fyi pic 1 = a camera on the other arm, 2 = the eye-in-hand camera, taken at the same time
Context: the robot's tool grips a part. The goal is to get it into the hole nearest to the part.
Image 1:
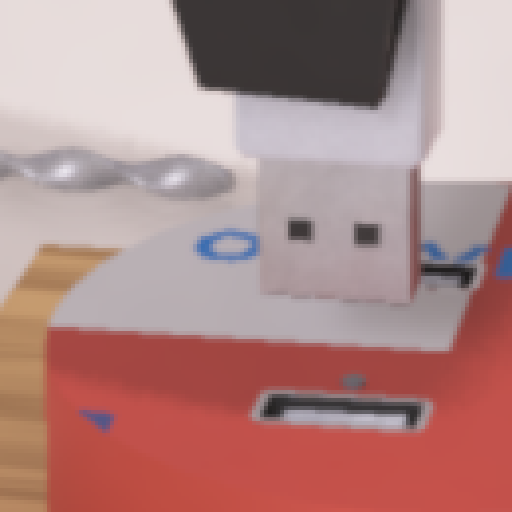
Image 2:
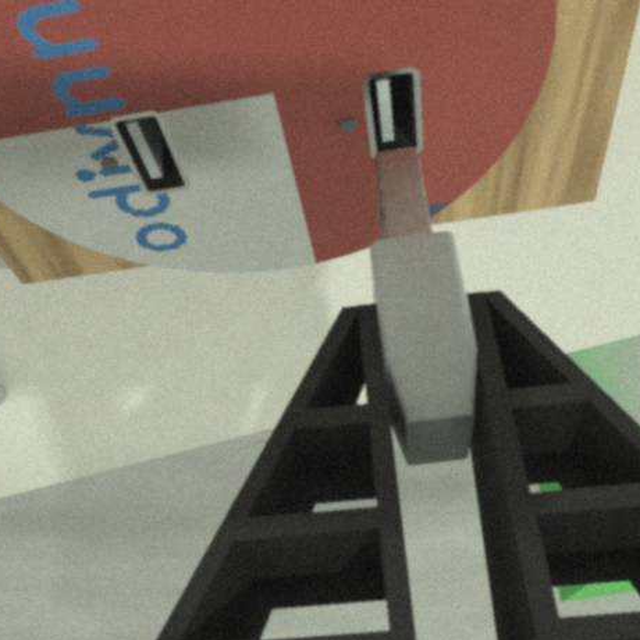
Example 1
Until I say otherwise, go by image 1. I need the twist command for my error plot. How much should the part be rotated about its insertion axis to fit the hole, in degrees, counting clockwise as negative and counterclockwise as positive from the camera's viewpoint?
3°
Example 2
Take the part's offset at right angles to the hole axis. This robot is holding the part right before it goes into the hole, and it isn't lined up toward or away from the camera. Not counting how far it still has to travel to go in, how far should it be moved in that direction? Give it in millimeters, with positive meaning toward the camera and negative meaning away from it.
+0.8 mm
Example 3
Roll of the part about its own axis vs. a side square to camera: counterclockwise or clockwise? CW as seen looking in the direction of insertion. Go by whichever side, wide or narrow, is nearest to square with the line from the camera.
clockwise
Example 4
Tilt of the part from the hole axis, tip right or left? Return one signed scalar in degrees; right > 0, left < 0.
0
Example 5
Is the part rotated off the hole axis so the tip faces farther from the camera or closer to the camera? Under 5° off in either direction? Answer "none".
none
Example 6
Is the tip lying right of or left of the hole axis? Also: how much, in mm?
left, 0.1 mm
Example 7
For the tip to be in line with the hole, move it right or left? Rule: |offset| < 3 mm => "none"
none
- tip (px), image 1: x=340, y=289
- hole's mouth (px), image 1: x=342, y=411
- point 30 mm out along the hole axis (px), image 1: x=342, y=46
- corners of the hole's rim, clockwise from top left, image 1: x=270, y=393, x=425, y=403, x=415, y=429, x=257, y=419
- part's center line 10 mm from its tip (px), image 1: x=339, y=169
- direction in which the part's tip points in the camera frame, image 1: [-0.01, 0.97, 0.25]
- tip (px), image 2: x=396, y=185
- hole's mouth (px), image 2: x=394, y=116
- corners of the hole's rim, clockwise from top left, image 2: x=368, y=78, x=413, y=71, x=417, y=149, x=377, y=156
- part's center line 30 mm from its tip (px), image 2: x=436, y=430
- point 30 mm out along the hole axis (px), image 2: x=425, y=340
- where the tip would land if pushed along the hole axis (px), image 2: x=387, y=119
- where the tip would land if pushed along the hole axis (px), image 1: x=340, y=406
